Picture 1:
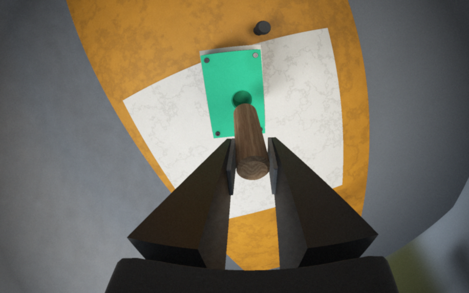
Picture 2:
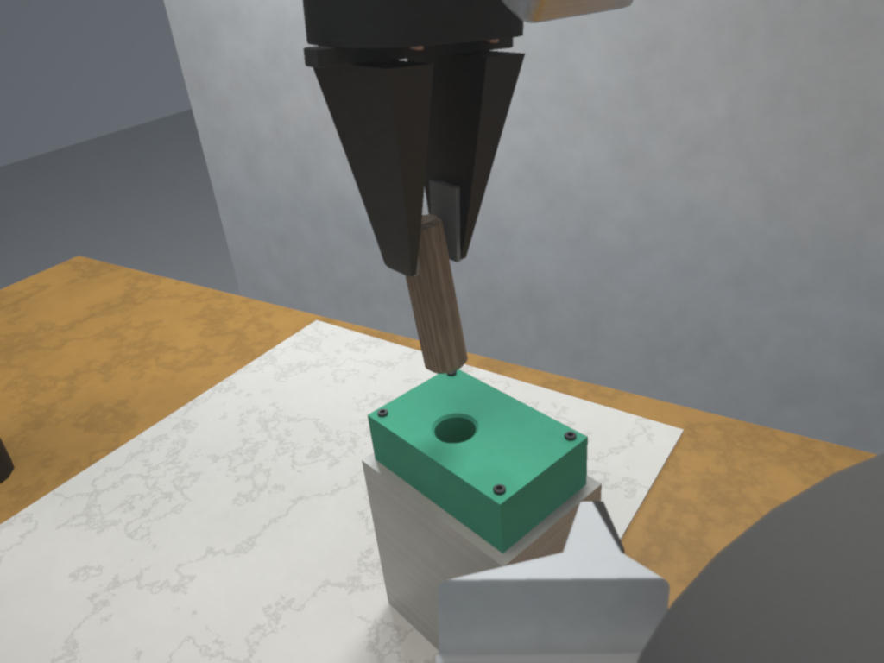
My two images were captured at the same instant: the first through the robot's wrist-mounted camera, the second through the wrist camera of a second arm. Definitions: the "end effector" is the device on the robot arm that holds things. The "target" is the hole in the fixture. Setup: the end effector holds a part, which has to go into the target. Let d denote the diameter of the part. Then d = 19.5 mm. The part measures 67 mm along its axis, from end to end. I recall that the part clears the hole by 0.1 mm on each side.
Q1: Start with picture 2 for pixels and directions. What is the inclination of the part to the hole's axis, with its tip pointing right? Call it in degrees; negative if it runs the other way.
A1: 5
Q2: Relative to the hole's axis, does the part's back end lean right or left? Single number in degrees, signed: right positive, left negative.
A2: -5
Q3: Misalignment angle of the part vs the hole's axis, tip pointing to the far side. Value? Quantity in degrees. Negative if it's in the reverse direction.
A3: -7
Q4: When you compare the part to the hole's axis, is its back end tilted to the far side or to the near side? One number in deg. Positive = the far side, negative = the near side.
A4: 7
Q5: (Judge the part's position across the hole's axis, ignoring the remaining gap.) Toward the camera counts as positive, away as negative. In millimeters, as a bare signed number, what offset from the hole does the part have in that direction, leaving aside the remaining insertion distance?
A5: -1
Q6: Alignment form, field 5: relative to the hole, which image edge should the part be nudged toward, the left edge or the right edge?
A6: Right edge
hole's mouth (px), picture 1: (242, 100)
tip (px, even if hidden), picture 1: (245, 112)
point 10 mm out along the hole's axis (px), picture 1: (243, 102)
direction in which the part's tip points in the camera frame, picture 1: [-0.03, -0.62, 0.78]
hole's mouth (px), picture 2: (454, 427)
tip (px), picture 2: (447, 365)
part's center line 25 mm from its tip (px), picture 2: (436, 314)
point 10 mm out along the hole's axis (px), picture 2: (453, 410)
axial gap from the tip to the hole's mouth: 34 mm
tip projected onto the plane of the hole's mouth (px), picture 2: (452, 426)
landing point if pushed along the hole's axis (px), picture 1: (242, 101)
